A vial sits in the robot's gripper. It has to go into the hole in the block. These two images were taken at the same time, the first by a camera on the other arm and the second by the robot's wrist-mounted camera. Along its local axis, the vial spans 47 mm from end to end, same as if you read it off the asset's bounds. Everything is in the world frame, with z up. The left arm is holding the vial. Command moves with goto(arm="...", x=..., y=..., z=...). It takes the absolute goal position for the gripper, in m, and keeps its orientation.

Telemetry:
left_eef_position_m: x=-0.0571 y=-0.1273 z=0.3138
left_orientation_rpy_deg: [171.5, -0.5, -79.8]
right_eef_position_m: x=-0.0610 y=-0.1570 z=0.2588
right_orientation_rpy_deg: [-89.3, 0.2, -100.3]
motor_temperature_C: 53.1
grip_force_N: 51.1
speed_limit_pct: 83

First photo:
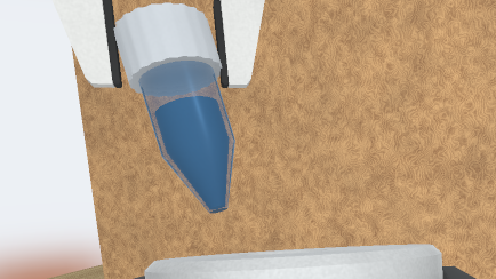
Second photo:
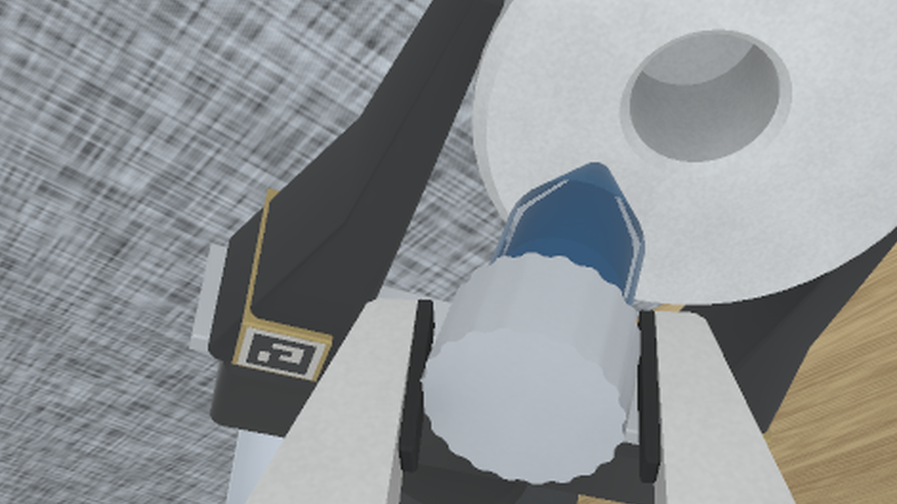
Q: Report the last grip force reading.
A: 51.1 N
